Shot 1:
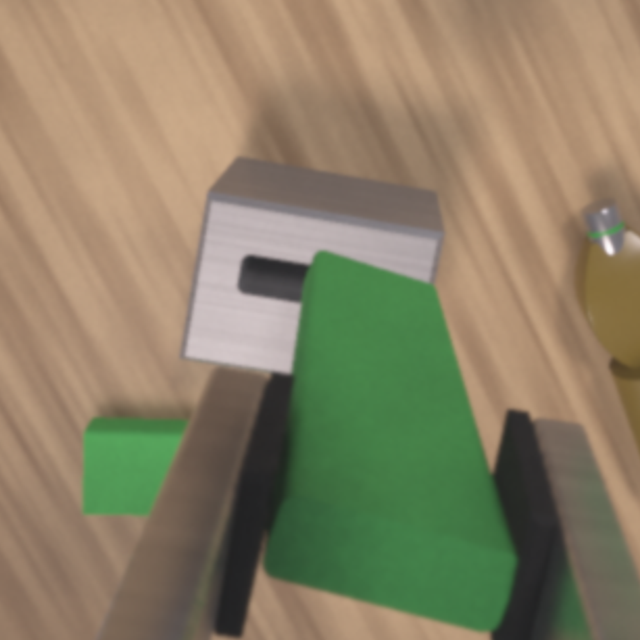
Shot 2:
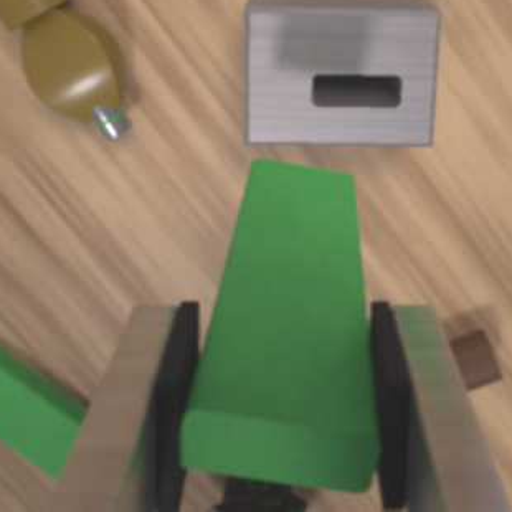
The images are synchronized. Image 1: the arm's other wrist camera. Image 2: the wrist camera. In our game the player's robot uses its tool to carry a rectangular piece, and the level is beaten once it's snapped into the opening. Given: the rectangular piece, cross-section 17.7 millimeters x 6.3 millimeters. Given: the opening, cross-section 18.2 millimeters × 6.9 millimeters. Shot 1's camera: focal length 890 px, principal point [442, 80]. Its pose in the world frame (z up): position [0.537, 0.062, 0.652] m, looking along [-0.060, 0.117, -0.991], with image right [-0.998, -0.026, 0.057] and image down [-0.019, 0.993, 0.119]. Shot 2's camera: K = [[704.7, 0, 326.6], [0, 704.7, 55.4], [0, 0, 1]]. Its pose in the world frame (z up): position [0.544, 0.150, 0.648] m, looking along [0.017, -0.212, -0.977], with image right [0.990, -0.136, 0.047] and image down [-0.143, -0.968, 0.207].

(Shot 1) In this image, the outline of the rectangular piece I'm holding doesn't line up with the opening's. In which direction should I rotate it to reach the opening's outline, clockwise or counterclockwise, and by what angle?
Counterclockwise, 9°.

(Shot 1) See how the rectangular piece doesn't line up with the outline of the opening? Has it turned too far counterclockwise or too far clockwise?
clockwise

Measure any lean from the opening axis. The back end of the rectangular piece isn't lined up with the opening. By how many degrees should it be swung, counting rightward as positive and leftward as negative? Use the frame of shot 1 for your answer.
-2°

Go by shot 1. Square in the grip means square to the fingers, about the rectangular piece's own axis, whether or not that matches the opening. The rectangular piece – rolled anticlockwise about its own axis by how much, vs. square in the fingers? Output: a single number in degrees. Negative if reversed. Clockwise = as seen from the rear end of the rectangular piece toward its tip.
-9

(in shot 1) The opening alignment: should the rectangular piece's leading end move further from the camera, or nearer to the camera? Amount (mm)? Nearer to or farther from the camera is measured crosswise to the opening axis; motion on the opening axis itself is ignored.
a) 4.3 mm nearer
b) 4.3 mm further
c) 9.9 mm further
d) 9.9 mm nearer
c

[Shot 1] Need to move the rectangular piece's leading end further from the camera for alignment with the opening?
yes

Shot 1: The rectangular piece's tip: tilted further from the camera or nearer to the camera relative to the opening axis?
further

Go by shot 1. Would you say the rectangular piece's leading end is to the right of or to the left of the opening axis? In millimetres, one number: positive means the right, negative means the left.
11.2

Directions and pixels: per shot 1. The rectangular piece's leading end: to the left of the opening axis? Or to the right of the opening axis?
right
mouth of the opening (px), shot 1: [294, 282]
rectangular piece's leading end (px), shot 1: [370, 288]
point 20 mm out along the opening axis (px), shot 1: [279, 330]
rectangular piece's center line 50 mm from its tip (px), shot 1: [386, 494]
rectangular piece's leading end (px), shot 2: [300, 182]
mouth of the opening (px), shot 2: [356, 91]
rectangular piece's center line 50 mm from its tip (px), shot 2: [284, 383]
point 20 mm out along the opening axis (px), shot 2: [366, 120]
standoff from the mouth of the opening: 24.2 mm
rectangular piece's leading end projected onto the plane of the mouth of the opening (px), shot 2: [299, 136]
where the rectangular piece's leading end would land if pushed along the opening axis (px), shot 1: [374, 236]

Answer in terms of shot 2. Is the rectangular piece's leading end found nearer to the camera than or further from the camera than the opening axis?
further

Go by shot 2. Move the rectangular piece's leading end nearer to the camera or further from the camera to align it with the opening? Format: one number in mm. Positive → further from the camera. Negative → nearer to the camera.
-7.5

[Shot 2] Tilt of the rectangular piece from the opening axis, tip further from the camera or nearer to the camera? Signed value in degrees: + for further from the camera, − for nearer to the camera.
-1

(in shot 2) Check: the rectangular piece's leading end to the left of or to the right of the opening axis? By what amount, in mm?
left, 13.0 mm
